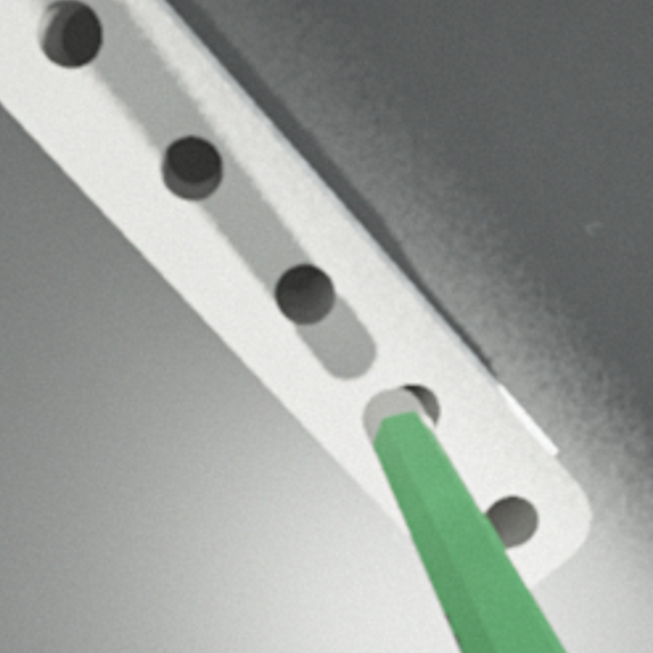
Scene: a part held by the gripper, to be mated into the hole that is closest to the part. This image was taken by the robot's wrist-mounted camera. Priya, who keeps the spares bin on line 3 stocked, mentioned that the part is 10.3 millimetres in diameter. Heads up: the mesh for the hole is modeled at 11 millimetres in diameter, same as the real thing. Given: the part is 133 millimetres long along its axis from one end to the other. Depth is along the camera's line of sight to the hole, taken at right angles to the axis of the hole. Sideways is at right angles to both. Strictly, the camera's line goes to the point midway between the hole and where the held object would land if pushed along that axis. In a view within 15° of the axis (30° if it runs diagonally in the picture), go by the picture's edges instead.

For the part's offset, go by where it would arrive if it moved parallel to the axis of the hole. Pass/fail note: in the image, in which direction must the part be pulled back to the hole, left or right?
Right
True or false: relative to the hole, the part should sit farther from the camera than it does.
True
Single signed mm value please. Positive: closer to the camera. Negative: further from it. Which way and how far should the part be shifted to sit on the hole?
-5.6
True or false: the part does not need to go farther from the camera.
False
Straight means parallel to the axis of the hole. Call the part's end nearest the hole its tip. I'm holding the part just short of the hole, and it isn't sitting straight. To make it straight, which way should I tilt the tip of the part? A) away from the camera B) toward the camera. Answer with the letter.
A
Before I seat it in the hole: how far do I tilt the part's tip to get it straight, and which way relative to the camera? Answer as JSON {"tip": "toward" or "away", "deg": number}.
{"tip": "away", "deg": 2}
